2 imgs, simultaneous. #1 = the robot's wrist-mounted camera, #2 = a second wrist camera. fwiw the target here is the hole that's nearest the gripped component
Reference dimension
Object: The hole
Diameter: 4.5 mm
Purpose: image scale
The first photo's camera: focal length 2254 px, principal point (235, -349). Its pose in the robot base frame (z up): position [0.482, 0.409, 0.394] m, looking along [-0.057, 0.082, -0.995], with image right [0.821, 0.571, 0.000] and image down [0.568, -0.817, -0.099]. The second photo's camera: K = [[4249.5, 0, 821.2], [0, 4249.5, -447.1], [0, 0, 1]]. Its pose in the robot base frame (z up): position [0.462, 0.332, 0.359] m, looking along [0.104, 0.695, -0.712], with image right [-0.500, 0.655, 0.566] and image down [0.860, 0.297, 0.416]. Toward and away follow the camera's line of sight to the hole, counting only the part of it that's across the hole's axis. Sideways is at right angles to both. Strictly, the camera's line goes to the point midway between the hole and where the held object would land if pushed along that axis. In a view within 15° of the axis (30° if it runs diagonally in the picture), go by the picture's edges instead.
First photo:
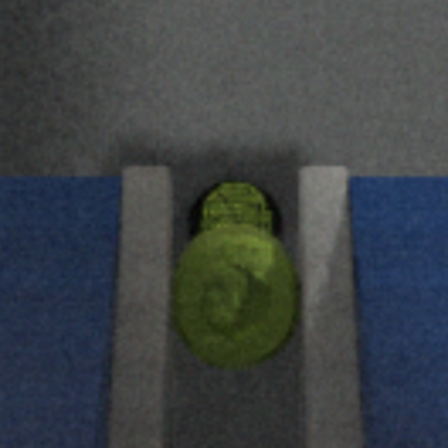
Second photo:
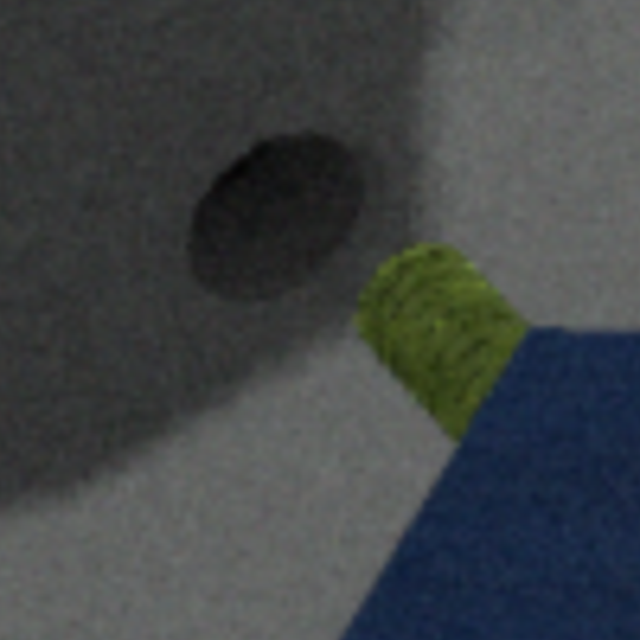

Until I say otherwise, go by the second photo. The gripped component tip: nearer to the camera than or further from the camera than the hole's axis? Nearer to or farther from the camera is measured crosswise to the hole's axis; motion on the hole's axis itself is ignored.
Further
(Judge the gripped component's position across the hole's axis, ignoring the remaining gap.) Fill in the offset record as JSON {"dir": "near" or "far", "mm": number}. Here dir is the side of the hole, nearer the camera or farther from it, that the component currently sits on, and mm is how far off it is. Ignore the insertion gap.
{"dir": "far", "mm": 0.7}
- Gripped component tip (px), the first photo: (235, 215)
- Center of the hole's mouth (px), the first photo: (234, 231)
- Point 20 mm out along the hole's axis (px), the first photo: (234, 317)
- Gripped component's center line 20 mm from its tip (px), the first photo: (235, 300)
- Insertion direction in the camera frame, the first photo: [0.00, 0.10, 1.00]
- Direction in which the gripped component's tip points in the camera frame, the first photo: [0.00, 0.10, 1.00]
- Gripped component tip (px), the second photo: (411, 295)
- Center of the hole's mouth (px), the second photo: (284, 227)
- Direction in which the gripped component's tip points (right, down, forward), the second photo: [-0.57, -0.42, 0.71]
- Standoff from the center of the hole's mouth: 3.6 mm
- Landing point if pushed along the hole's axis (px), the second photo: (332, 210)
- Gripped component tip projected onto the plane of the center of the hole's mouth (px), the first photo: (235, 203)
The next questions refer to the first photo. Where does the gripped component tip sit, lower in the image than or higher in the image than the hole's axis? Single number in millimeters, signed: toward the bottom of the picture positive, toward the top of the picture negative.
-1.2
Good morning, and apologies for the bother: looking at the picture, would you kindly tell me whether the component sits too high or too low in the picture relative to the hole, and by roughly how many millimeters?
Too high, by 1.2 mm
